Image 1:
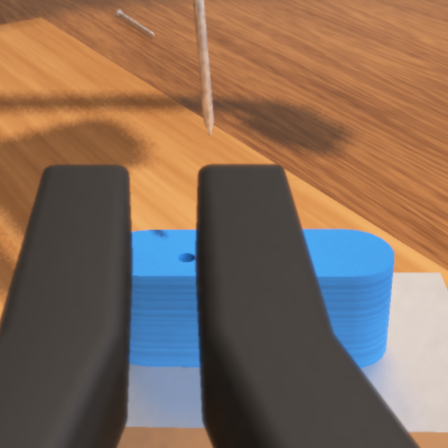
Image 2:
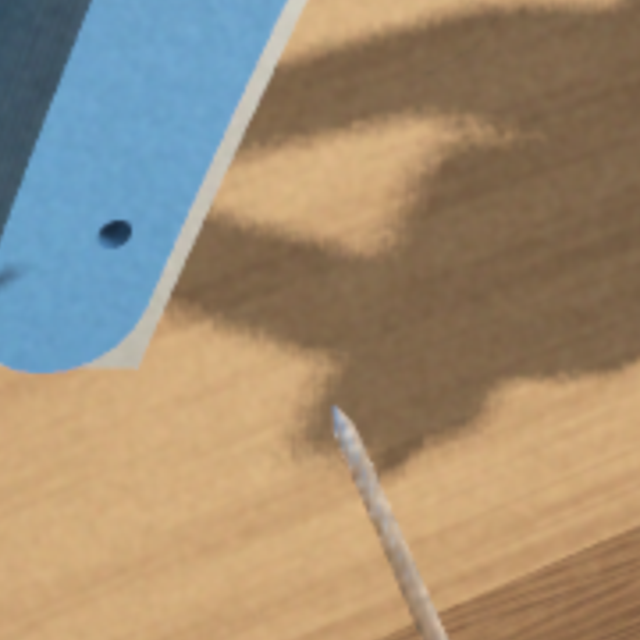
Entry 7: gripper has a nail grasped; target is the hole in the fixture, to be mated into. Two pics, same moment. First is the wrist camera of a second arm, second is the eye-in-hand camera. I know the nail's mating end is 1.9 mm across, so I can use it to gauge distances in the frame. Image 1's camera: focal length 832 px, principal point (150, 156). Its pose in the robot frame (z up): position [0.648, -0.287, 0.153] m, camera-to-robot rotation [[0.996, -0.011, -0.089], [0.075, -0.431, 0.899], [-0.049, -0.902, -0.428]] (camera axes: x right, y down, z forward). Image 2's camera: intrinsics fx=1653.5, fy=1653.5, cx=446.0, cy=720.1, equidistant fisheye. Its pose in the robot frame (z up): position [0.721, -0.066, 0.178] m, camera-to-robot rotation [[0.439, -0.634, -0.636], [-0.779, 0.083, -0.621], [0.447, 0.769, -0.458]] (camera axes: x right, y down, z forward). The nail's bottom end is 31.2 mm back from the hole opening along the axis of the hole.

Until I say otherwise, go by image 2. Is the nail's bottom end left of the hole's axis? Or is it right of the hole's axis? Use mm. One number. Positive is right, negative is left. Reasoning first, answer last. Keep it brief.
Tip at (333, 406), hole at (114, 234)
Gap along the axis ≈ 31.2 mm
Pushed straight in, it lands at (202, 194)
Its miss has a component of 96.0 px right
Scale that way ≈ 10.39 px/mm
Offset = 96.0 / 10.39 = 9.2 mm
=> 9.2
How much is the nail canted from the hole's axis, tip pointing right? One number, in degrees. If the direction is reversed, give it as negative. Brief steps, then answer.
Tip at (333, 406)
20 mm back along its center line: (411, 586)
If it were straight, that would be at (438, 575)
The difference has a component of 28.4 px left
At about 12.73 px/mm, that's 28.4 / 12.73 = 2.2 mm
Its rear end leans asin(2.2 / 20) = 6° that way, so its tip points right
=> 6
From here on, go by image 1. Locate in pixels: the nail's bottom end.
(210, 135)
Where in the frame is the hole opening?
(186, 257)
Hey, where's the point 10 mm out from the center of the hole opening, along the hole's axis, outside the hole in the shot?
(185, 216)
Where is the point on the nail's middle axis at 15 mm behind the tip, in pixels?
(203, 56)
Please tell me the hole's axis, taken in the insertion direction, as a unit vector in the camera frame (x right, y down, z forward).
[0.05, 0.90, 0.43]
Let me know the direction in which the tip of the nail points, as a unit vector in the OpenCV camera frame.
[0.11, 0.94, 0.34]
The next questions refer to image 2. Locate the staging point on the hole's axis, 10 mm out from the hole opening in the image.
(149, 297)
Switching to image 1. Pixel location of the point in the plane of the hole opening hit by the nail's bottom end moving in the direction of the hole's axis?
(212, 277)
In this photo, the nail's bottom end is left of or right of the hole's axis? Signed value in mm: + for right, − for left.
5.3
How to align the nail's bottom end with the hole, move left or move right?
Left
